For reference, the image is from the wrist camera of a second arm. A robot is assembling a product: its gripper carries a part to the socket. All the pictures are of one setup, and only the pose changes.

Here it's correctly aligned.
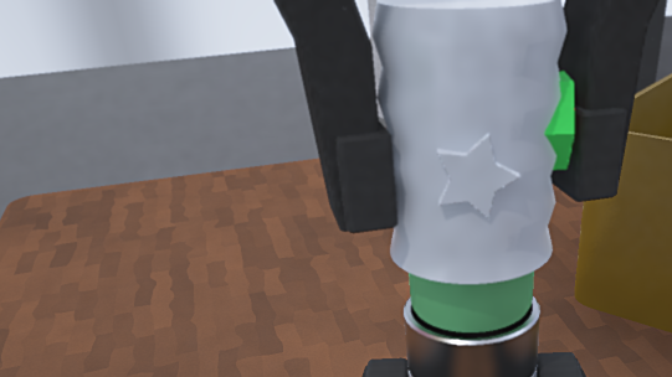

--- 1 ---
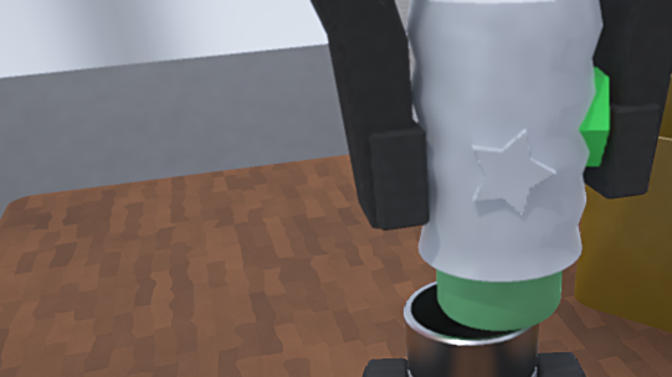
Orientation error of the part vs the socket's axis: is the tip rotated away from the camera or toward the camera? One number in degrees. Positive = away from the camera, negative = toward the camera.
0.0
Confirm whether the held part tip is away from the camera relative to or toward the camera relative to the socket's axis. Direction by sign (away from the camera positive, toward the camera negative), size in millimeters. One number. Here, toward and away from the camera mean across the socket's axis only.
-0.3
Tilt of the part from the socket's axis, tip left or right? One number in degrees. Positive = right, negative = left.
0.0
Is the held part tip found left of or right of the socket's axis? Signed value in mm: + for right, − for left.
+4.9
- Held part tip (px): (498, 300)
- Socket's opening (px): (471, 305)

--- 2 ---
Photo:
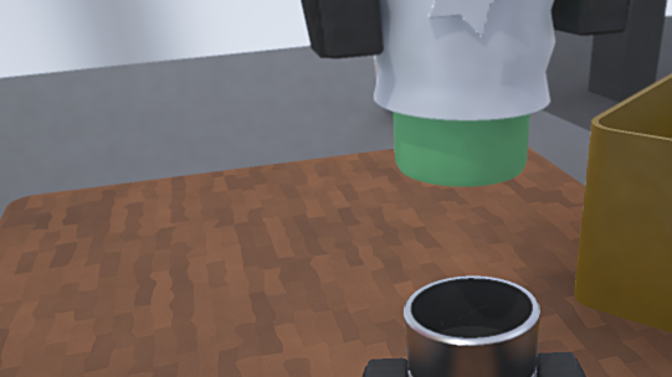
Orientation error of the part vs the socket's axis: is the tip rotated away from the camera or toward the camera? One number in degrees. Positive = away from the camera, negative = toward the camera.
+0.5
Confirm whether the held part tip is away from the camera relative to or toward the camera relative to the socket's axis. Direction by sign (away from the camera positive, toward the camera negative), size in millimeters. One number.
+5.2
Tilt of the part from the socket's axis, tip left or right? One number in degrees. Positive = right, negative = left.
-2.0
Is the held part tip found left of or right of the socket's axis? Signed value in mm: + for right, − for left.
-1.5
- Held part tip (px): (460, 165)
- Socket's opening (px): (471, 305)

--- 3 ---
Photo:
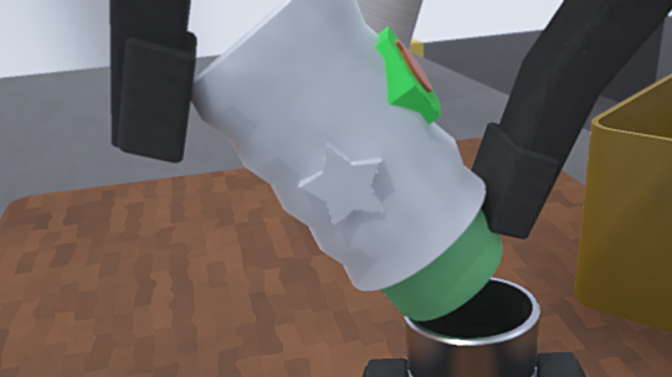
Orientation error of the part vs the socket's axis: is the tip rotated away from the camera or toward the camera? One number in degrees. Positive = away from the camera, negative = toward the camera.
+5.2
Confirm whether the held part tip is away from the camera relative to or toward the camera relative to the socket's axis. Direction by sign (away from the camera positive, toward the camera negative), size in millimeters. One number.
+0.1
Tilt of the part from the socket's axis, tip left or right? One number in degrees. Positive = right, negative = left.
+32.8
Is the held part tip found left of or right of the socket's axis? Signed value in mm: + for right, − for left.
-3.4
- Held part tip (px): (452, 277)
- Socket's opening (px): (471, 305)

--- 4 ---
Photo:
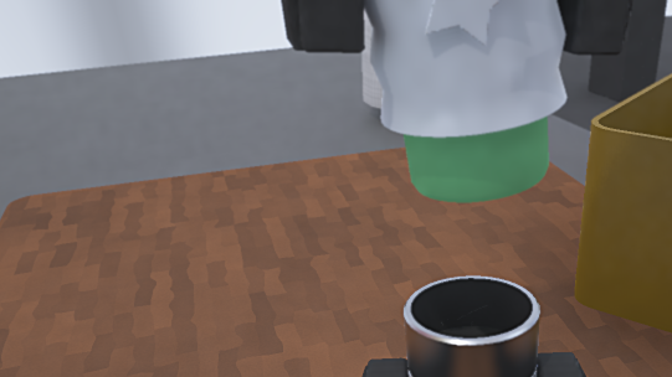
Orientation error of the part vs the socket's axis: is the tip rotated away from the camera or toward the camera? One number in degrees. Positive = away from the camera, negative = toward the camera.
+2.5
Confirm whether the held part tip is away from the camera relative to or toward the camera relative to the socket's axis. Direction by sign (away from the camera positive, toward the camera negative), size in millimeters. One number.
-1.3
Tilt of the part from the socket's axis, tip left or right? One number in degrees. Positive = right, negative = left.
+5.6
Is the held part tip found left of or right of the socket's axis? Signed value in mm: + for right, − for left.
+1.6
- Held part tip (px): (479, 175)
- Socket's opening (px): (471, 305)

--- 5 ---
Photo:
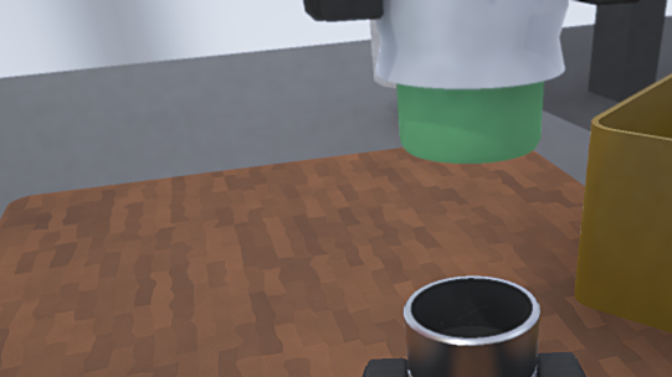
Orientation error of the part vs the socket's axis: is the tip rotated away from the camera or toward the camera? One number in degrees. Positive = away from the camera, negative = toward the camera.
-0.2
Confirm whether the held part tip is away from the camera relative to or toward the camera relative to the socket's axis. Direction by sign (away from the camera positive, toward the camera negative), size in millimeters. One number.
0.0
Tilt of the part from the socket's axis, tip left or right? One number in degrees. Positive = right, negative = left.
-0.2
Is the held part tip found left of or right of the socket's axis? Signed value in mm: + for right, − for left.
+0.1
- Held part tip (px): (470, 143)
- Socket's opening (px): (471, 305)

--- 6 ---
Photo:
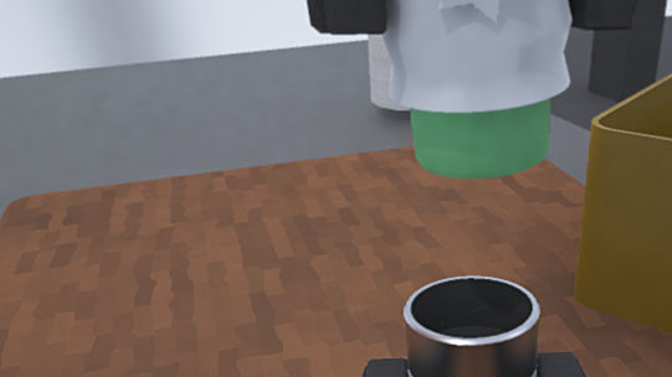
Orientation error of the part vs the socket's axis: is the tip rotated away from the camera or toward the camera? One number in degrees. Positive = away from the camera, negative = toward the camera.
+2.8
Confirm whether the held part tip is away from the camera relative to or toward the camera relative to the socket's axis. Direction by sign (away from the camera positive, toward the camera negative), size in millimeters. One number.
+3.8
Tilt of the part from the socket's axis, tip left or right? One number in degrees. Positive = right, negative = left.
+2.9
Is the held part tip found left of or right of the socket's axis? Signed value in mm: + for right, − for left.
+2.0
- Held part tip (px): (482, 154)
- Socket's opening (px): (471, 305)

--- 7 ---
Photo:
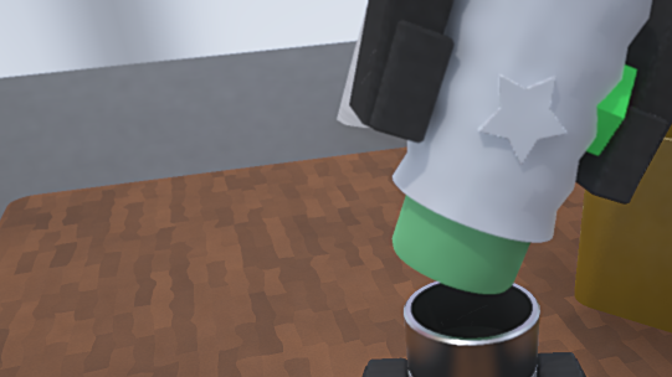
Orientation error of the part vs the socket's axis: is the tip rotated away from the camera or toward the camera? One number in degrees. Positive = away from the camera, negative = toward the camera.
-5.9
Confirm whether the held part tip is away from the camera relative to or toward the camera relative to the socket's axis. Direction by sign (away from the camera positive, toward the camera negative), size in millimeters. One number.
-2.4
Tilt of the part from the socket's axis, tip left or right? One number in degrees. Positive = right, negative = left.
-20.8
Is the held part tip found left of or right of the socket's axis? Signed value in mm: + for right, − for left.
-3.3
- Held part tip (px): (452, 263)
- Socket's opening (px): (471, 305)
